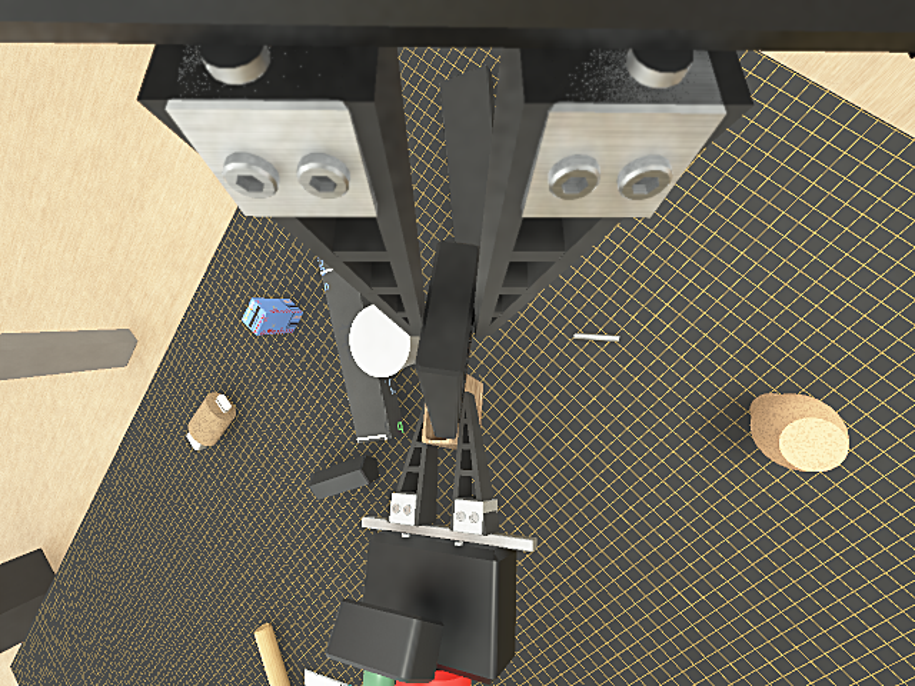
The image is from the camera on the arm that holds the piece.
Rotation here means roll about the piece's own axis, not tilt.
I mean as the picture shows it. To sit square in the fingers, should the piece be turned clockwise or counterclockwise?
Counterclockwise
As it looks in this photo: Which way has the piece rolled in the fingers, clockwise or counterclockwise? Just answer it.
Clockwise
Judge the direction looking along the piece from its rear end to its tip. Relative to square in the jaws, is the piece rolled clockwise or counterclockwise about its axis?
Clockwise
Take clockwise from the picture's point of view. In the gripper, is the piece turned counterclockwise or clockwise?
Clockwise
